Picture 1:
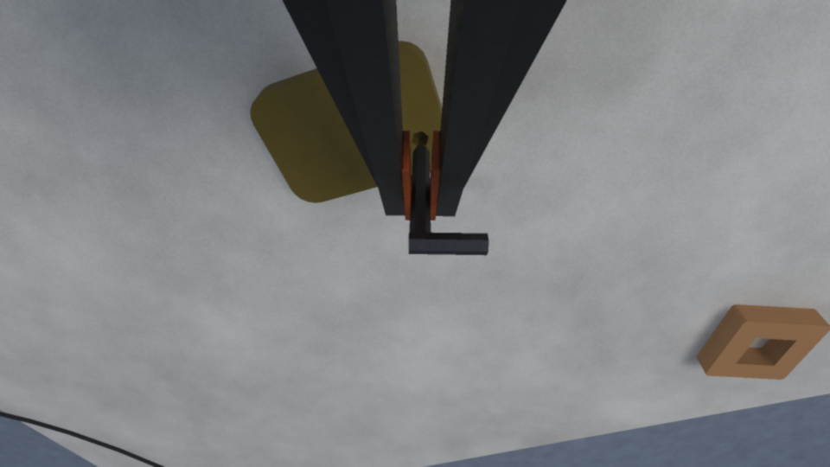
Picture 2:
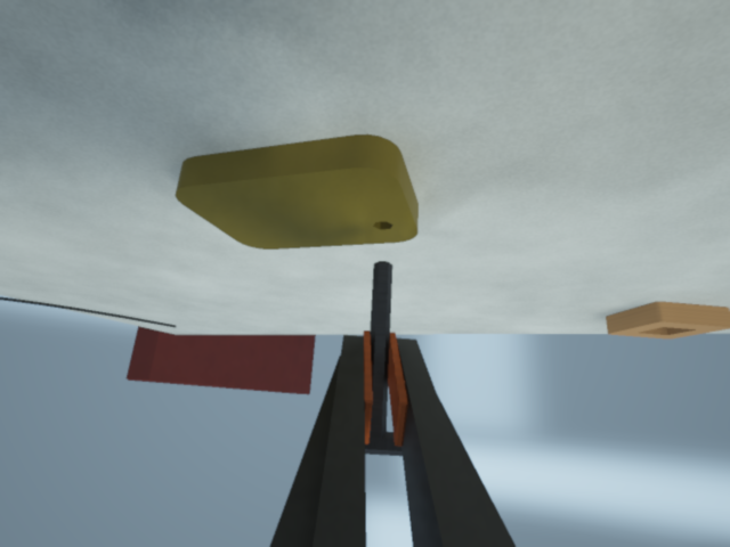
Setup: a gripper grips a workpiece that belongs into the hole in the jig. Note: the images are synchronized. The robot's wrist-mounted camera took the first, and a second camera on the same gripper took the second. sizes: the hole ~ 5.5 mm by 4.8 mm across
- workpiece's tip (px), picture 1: (421, 151)
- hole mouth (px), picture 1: (420, 139)
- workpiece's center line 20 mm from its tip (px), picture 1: (420, 189)
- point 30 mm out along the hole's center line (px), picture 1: (419, 192)
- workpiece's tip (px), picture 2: (383, 263)
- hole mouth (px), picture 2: (383, 225)
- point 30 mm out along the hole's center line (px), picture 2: (377, 341)
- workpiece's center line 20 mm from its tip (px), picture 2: (379, 344)
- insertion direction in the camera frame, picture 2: [0.06, -0.95, 0.30]
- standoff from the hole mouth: 11.0 mm
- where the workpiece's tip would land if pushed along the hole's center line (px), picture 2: (385, 223)
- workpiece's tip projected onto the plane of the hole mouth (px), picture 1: (421, 134)
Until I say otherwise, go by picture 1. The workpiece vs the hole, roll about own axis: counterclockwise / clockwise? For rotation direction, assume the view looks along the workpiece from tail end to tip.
clockwise
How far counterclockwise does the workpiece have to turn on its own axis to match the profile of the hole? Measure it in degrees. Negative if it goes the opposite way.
19
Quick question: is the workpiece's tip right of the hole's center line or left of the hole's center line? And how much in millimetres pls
0.4 mm right
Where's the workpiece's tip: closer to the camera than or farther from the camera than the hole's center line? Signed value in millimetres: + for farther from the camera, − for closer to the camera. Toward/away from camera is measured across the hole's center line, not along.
-1.6
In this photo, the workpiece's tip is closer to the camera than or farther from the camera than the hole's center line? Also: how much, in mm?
1.6 mm closer
